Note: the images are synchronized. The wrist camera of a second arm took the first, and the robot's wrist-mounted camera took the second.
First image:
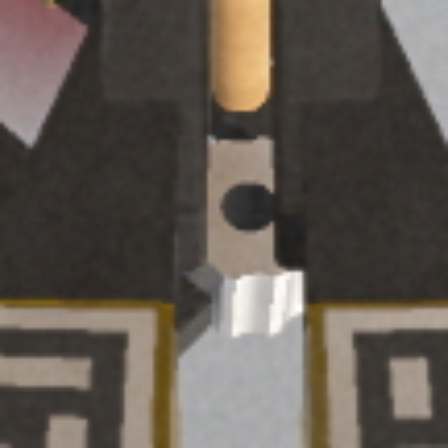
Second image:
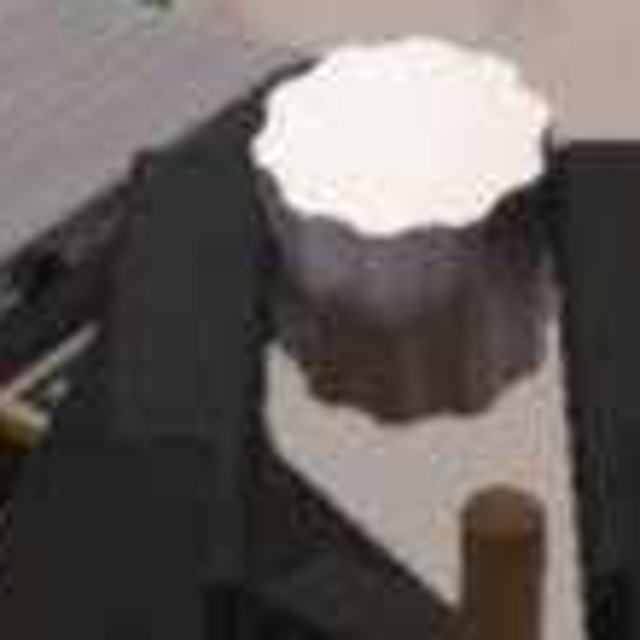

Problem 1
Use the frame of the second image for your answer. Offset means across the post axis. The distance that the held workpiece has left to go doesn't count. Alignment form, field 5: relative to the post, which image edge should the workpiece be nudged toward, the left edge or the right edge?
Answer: Right edge
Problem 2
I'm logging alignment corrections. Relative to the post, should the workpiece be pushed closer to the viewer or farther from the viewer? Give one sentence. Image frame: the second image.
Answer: It should be pushed closer to the viewer.
